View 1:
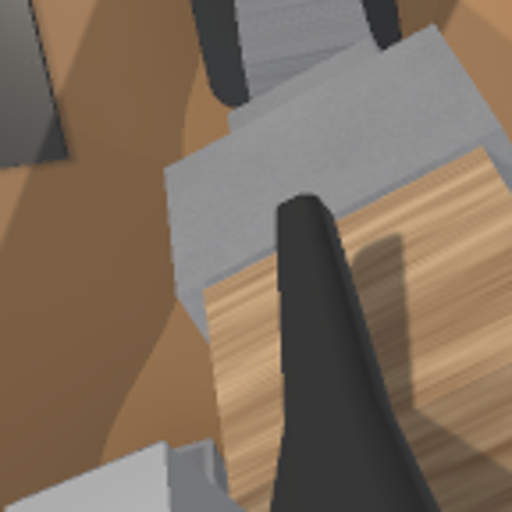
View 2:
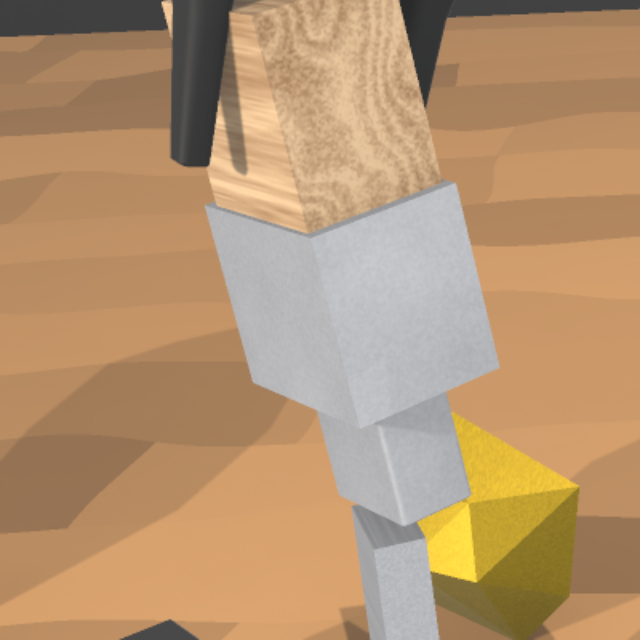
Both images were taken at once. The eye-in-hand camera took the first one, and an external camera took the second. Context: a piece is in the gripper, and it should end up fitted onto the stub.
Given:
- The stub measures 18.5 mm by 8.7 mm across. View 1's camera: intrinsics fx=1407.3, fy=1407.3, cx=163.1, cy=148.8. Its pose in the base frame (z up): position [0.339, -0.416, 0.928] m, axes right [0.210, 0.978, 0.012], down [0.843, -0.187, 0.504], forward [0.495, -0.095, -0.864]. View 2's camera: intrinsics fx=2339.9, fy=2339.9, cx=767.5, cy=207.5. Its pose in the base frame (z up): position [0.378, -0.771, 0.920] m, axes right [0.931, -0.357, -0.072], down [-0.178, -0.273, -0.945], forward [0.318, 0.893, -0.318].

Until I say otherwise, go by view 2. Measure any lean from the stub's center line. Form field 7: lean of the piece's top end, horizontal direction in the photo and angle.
Left, 6°
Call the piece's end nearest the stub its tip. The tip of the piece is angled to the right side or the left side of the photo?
It is angled to the right side.
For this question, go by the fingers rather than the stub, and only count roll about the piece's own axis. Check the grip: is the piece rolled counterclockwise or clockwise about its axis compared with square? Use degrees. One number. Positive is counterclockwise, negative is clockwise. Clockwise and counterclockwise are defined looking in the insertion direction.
-5
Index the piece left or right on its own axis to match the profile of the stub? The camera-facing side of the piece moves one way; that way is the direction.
Left
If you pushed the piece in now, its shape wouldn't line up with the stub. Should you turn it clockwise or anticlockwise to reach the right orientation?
Turn it clockwise.
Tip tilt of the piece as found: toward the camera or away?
As found, the tip is tilted 2° toward the camera.
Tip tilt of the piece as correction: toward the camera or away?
As correction, the tip should be tilted 2° away from the camera.
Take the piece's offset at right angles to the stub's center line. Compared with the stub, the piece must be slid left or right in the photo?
Left
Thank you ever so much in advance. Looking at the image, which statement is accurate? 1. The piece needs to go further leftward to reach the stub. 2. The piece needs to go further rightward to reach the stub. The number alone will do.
1
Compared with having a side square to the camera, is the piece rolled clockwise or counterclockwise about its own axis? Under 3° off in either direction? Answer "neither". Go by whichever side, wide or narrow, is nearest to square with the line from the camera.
Counterclockwise
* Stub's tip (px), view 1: (312, 78)
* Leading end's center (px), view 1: (319, 112)
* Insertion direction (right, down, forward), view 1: [-0.01, -0.50, 0.86]
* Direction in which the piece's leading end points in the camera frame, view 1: [-0.04, -0.41, 0.91]
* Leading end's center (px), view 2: (404, 495)
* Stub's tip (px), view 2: (387, 521)
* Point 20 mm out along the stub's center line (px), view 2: (372, 412)
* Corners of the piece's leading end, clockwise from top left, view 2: (337, 495), (404, 464), (474, 495), (404, 528)
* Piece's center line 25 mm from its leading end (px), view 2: (369, 359)
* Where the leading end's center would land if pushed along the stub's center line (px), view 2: (407, 517)
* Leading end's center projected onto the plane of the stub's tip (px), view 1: (316, 99)
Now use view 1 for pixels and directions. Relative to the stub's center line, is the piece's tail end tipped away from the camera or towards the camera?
Towards
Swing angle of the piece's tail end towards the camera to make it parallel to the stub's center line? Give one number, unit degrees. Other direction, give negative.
-6
